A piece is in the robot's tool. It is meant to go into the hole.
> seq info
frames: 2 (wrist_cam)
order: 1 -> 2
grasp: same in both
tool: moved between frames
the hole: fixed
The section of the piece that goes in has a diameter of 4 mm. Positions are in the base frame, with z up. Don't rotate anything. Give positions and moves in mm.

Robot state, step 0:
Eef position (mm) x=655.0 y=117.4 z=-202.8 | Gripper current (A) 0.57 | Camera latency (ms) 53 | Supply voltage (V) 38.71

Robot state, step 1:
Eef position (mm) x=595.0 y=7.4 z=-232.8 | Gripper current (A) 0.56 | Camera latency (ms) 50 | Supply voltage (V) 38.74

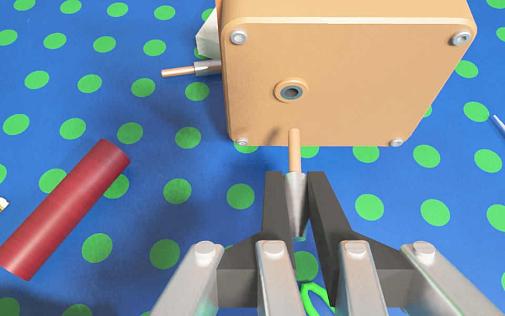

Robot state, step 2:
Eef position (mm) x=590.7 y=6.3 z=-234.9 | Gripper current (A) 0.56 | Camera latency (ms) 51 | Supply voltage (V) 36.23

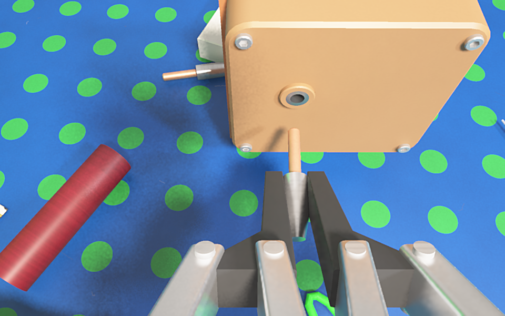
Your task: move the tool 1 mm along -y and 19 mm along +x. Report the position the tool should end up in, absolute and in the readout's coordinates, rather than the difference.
x=609.7 y=5.3 z=-234.9
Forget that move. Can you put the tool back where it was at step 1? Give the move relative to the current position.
x=4.3 y=1.1 z=2.1
